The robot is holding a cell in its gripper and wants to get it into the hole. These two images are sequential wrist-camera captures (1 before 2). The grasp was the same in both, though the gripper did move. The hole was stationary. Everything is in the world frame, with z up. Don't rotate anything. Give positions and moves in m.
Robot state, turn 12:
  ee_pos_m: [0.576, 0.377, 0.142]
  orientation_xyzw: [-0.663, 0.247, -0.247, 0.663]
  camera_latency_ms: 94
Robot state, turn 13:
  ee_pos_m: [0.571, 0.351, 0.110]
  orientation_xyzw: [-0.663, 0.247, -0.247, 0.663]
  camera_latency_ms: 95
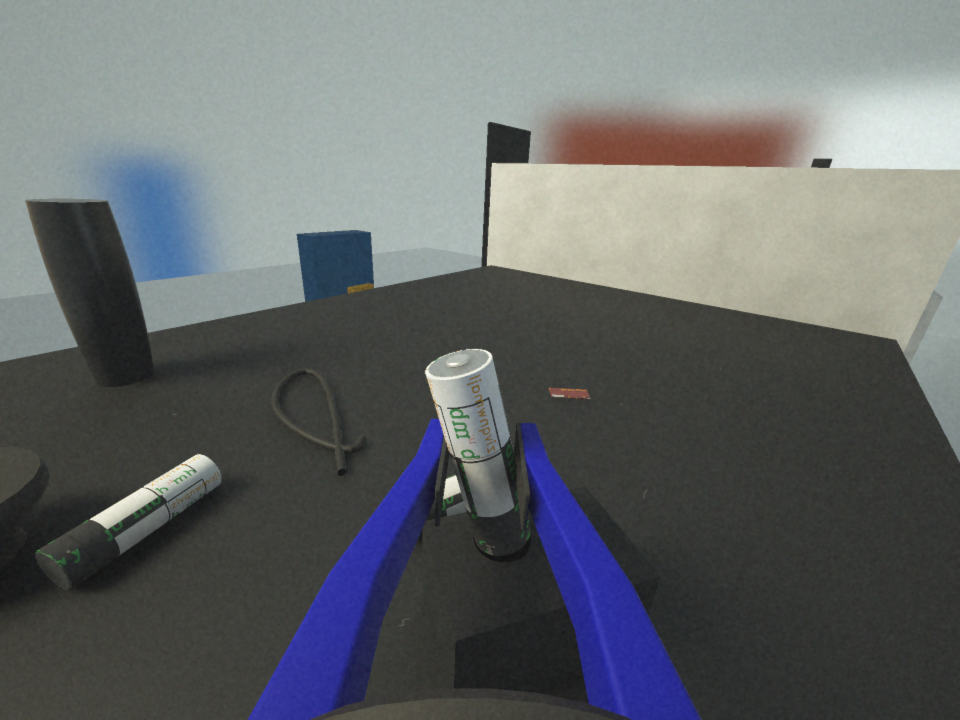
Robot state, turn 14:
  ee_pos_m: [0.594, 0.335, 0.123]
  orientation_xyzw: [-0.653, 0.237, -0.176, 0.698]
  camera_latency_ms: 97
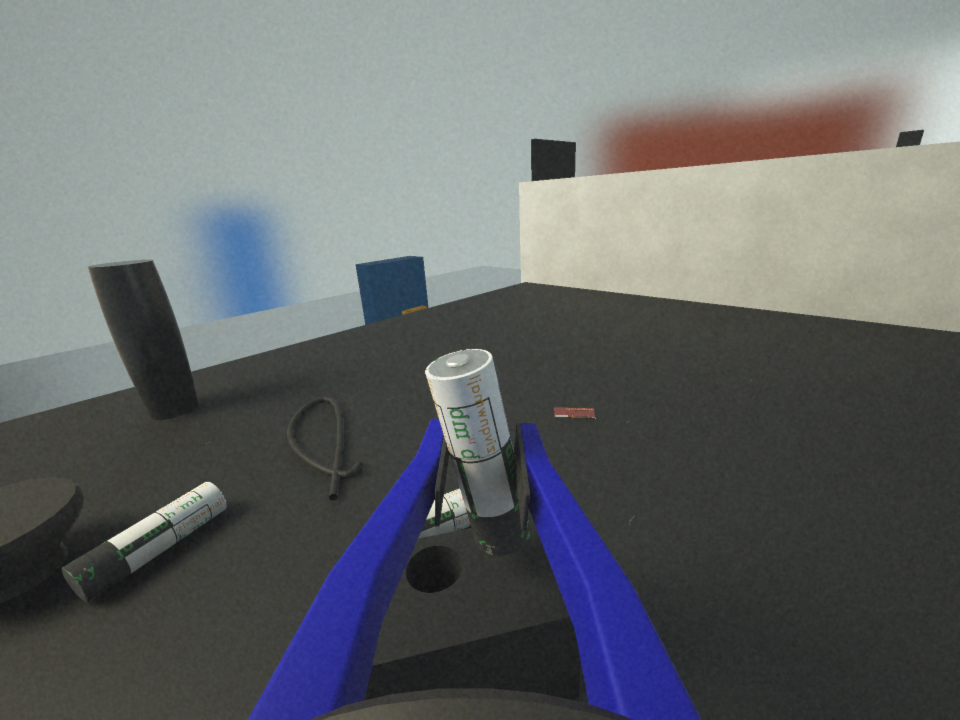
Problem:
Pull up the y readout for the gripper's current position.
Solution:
0.335

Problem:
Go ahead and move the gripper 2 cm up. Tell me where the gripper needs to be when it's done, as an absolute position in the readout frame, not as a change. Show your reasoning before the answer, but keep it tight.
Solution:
Now at [0.594, 0.335, 0.123]
Move by [0.000, 0.000, 0.020]
x: 0.594 + 0.000 = 0.594
y: 0.335 + 0.000 = 0.335
z: 0.123 + 0.020 = 0.143
=> [0.594, 0.335, 0.143]
